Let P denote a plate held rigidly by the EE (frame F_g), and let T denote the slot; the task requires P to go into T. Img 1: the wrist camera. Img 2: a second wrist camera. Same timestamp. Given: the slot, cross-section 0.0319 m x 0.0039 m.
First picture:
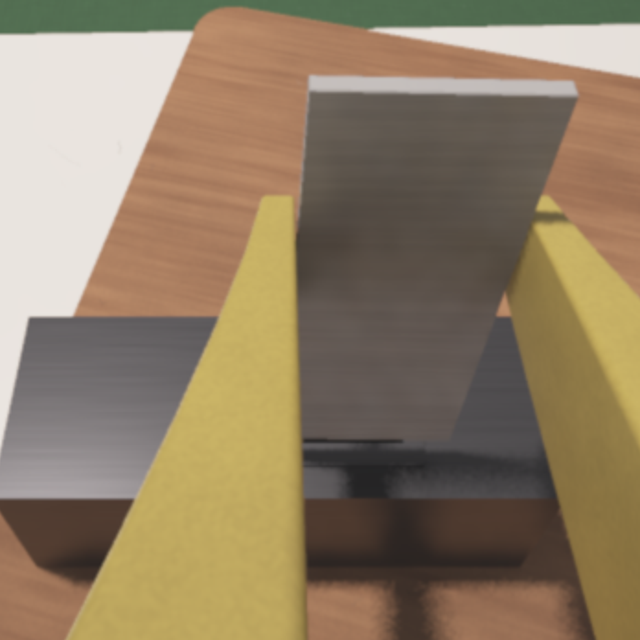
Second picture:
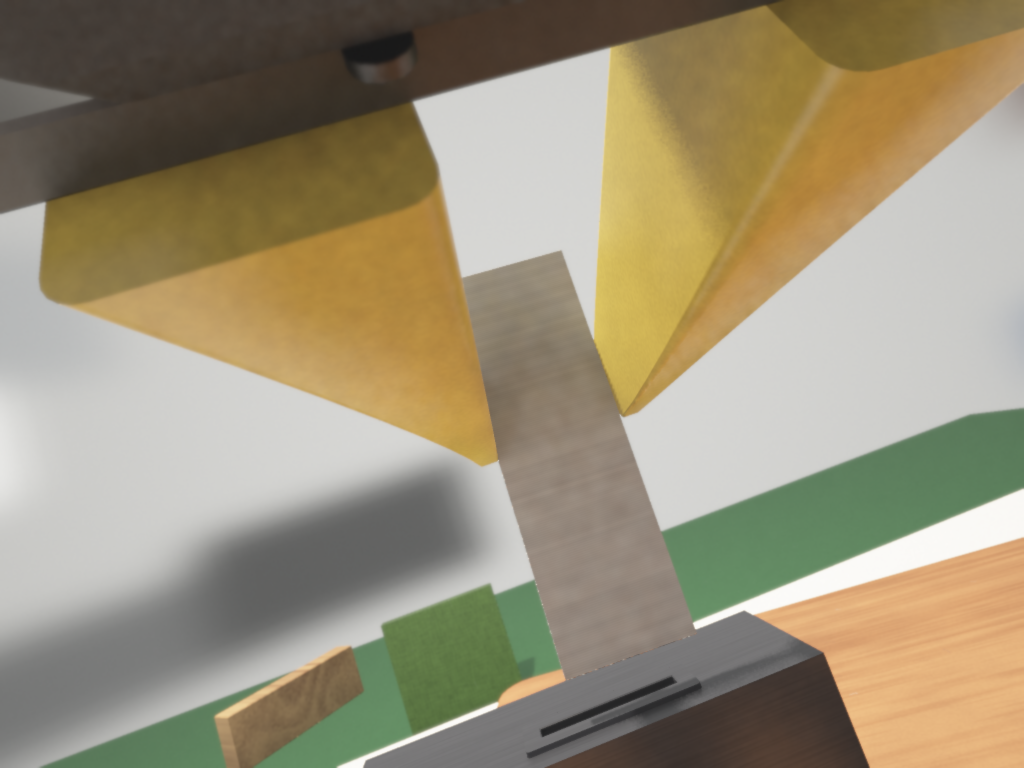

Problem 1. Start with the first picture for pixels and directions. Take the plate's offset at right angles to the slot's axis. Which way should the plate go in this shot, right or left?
It should go left.
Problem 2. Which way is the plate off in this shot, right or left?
It's off to the right.
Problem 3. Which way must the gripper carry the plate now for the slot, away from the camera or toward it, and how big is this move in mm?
Away from the camera, 2.0 mm.
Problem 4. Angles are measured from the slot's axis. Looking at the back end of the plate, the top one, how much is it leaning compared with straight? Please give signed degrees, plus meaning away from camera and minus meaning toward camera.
+3°
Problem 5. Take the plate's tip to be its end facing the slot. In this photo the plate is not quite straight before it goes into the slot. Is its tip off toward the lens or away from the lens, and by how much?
Toward the lens, 3°
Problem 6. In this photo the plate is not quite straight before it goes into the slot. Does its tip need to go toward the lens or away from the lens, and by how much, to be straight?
Away from the lens, 3°
